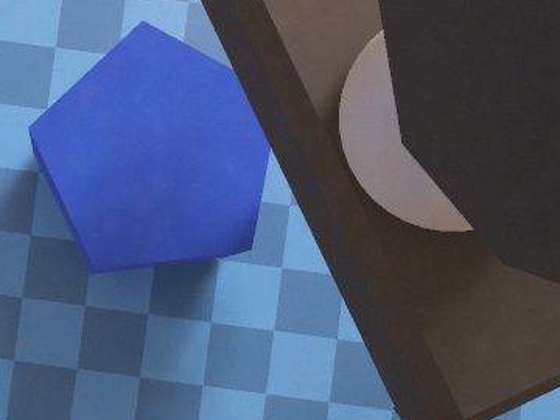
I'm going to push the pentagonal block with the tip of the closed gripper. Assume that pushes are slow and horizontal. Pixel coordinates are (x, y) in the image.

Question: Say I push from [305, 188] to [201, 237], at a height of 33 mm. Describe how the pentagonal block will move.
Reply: It slides, and turns clockwise by about 25° (seen from above).
